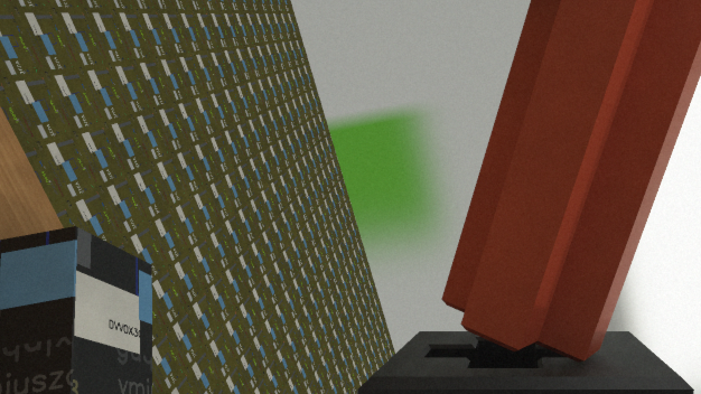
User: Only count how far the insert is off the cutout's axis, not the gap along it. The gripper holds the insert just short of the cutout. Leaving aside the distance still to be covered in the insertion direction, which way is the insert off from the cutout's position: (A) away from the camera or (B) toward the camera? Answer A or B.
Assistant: B
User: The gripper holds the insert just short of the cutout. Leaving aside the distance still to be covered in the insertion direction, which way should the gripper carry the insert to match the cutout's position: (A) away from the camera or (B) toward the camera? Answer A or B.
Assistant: A
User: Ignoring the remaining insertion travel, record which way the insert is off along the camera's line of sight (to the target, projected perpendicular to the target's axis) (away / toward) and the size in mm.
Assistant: Toward, 3.3 mm
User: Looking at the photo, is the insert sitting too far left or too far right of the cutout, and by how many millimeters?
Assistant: Too far right, 2.9 mm
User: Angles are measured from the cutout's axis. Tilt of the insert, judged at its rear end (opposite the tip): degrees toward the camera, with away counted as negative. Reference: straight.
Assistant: 8°
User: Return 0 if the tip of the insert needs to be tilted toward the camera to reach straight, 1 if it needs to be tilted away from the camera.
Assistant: 0
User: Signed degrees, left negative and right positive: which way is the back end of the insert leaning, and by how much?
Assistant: +18°
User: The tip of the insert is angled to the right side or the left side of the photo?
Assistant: It is angled to the left side.
